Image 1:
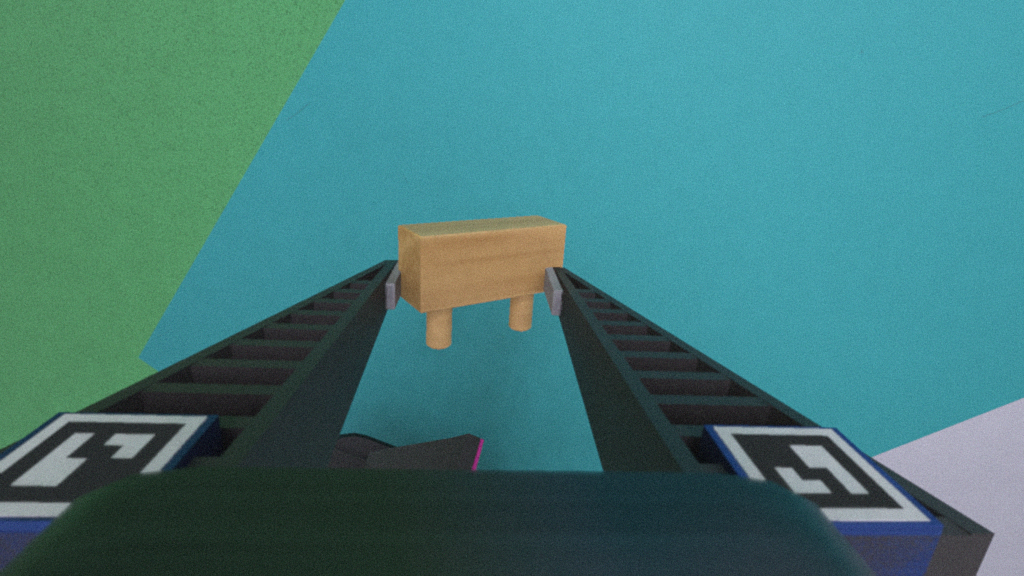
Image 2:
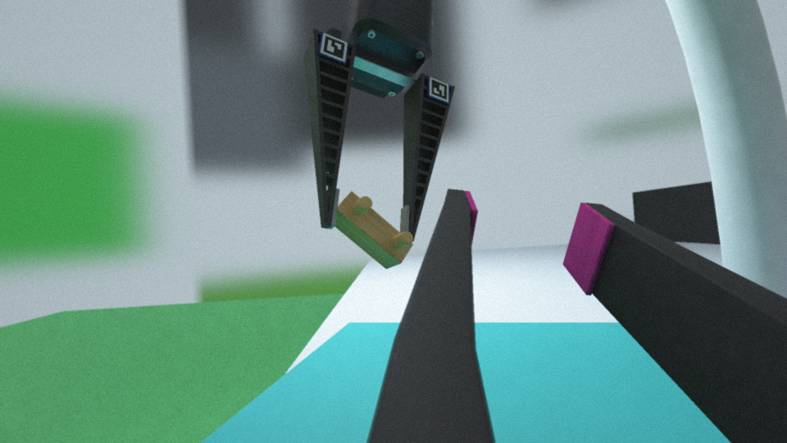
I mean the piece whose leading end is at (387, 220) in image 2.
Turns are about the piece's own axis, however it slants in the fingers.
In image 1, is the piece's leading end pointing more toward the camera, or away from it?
away

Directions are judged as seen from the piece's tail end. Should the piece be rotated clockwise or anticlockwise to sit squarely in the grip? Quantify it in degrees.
clockwise, 30.6 degrees

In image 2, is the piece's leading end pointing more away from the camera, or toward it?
toward

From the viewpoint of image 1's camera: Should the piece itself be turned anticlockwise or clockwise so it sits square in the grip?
clockwise

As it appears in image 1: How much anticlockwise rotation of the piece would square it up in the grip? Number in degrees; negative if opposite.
-30.6
